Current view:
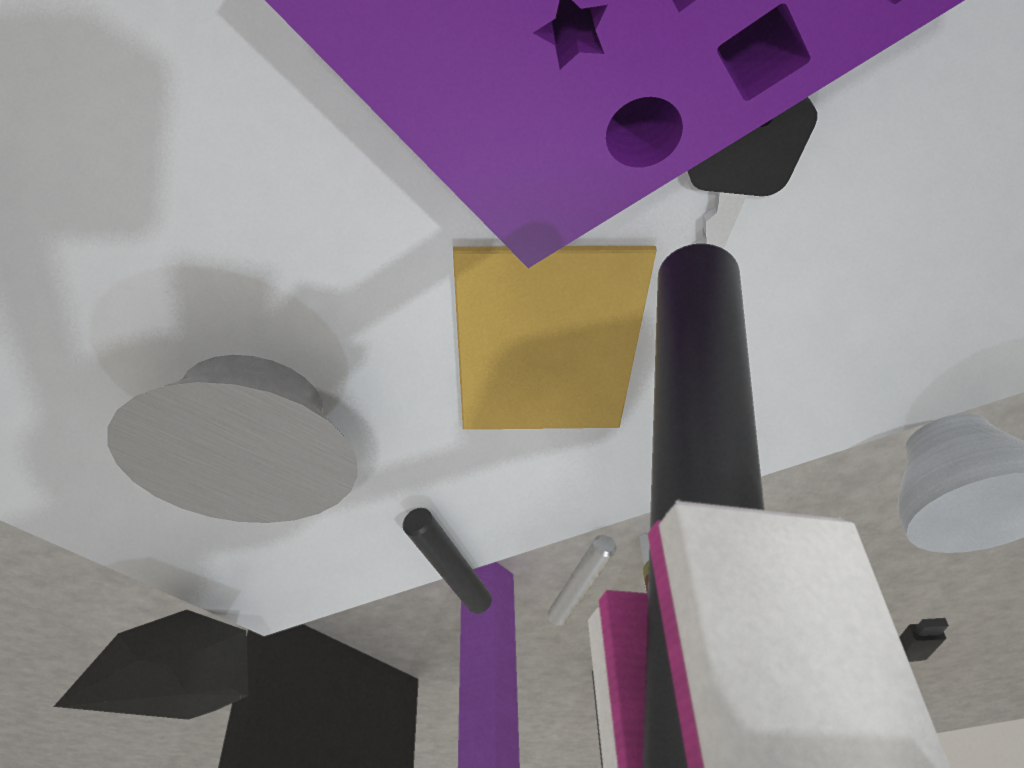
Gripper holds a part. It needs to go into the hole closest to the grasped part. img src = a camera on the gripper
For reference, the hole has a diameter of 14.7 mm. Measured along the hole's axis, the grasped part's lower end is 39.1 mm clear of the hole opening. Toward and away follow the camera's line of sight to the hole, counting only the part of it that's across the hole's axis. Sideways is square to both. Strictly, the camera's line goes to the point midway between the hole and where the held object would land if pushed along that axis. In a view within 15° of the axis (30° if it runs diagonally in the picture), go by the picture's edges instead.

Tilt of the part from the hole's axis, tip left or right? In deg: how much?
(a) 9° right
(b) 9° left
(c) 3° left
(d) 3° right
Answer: a

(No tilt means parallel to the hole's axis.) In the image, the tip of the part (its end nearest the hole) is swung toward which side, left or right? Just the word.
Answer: right

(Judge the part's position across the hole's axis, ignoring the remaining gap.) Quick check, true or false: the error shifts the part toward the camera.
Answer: False

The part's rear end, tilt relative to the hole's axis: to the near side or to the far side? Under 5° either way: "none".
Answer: near side

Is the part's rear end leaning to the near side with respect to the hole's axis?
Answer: yes
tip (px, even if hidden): (698, 272)
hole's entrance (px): (644, 133)
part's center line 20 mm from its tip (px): (701, 358)
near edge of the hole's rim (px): (633, 99)
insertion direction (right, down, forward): [-0.03, -0.75, 0.66]
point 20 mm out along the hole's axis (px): (661, 193)
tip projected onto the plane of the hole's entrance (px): (657, 140)
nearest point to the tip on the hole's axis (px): (681, 264)
